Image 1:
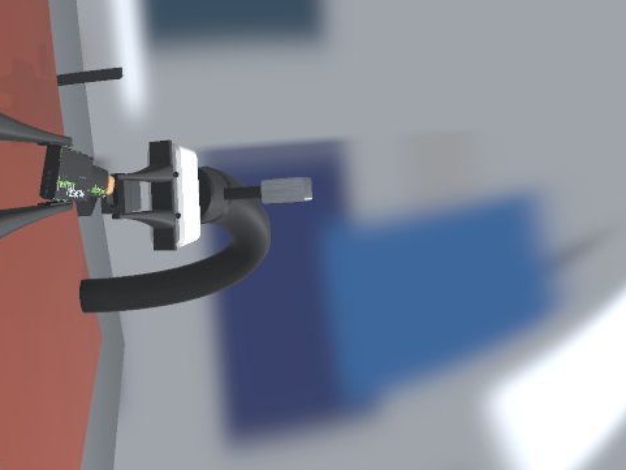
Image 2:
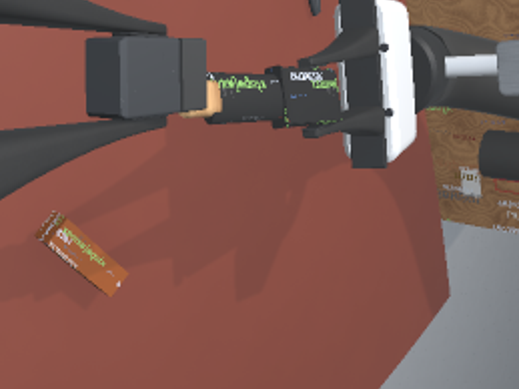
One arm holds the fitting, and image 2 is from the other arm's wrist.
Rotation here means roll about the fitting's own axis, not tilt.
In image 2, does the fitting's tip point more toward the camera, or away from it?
toward

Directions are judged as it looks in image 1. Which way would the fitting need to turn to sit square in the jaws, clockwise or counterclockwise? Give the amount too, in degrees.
8 deg counterclockwise

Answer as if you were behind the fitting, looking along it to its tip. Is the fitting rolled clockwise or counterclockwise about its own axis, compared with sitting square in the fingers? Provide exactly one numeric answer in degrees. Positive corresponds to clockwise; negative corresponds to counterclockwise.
8

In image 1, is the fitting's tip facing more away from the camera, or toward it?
away
